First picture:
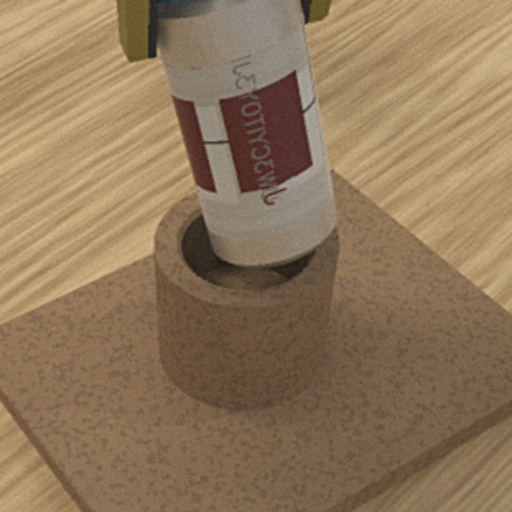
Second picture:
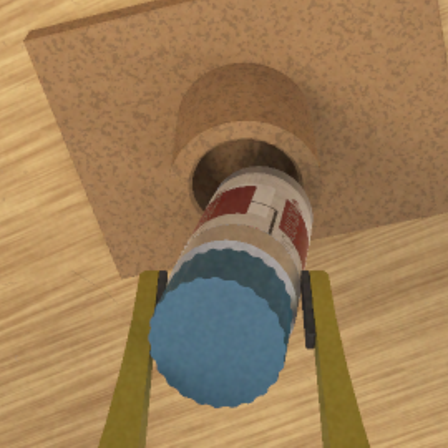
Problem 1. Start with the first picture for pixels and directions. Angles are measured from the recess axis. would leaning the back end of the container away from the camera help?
no

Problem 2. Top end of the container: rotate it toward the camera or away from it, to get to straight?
Toward

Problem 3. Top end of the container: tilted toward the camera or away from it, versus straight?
Away

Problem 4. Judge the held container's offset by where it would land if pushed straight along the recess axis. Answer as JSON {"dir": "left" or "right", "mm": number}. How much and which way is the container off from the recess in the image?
{"dir": "right", "mm": 5.8}

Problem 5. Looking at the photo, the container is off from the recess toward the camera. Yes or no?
Yes

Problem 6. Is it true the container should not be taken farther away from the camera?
No

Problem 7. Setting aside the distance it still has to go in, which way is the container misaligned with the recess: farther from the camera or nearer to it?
Nearer

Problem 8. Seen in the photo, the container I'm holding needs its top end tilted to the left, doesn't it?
No
